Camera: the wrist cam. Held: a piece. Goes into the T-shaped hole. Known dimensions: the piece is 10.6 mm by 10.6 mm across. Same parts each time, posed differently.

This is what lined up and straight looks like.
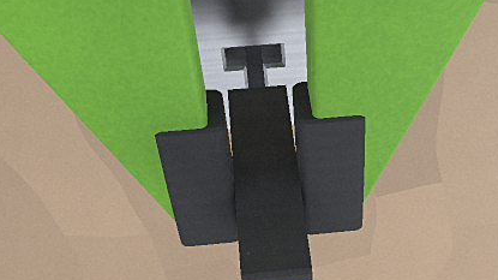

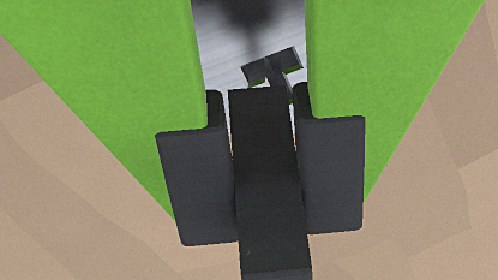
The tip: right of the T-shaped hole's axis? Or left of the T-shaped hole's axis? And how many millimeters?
Left, 3.9 mm
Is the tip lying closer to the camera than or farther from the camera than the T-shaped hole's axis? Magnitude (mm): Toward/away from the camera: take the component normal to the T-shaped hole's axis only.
Closer, 2.2 mm
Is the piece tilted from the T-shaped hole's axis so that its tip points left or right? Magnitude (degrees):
0°
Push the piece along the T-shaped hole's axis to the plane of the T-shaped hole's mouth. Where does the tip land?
(255, 73)
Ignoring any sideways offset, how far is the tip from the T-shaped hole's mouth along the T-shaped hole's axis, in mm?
11.0 mm

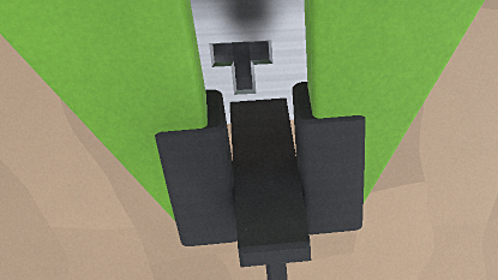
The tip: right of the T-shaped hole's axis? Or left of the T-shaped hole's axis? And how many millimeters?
Right, 2.3 mm
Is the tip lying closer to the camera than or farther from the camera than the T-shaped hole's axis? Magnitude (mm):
Farther, 2.4 mm
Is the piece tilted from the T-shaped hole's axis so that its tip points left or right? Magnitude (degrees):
0°
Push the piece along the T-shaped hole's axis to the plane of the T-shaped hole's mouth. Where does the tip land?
(255, 78)
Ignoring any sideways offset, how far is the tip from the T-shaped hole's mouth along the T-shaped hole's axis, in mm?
14.0 mm

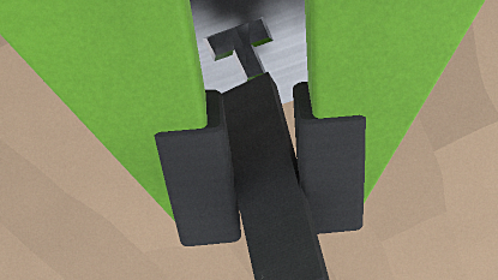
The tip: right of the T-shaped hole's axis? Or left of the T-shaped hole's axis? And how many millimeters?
Right, 0.7 mm
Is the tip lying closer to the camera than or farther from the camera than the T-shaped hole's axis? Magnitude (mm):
Farther, 1.9 mm
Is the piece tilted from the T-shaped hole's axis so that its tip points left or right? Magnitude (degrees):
Left, 6°
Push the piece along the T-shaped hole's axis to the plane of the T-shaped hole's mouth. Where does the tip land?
(249, 63)
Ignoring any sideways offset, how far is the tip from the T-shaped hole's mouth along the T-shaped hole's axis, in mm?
11.1 mm

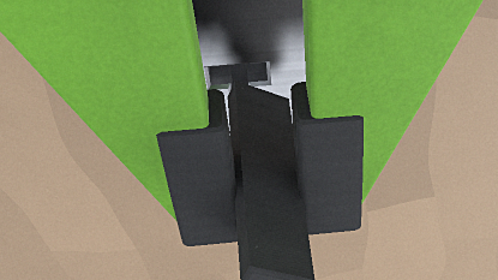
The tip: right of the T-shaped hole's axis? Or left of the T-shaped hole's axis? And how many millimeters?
Right, 1.7 mm
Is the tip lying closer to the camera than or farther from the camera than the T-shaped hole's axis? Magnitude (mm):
0.0 mm
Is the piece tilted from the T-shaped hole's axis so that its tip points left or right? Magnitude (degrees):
0°
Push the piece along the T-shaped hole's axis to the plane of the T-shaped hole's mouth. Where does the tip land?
(249, 90)
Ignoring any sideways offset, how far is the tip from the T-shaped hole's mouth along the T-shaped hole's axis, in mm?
5.5 mm

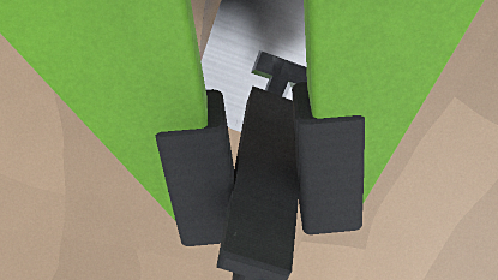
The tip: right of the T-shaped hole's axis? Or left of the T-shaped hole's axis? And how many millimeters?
Left, 1.4 mm
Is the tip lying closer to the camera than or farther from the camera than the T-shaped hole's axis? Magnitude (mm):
Closer, 0.5 mm
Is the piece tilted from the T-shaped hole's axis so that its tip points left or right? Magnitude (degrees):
Right, 5°
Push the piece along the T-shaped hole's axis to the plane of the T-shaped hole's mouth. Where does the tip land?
(271, 83)
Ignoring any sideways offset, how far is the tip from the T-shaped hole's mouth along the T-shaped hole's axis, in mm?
10.6 mm

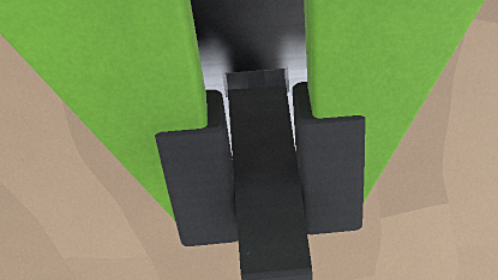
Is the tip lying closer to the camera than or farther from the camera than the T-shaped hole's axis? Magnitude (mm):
0.0 mm
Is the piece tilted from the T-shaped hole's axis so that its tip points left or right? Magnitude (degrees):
0°
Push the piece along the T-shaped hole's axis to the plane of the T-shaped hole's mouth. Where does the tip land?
(258, 98)
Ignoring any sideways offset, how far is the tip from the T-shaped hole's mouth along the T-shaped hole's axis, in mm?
3.1 mm

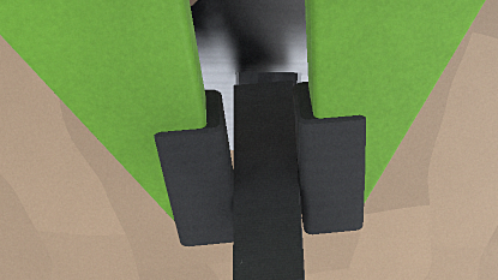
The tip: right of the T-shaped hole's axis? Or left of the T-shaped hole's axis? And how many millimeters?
Left, 0.3 mm
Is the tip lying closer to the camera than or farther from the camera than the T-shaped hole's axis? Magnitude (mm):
Closer, 1.6 mm
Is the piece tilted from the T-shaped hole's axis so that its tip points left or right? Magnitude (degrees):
Right, 3°
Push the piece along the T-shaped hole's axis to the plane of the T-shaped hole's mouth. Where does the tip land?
(265, 92)
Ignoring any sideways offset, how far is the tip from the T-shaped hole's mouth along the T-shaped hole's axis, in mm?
3.0 mm
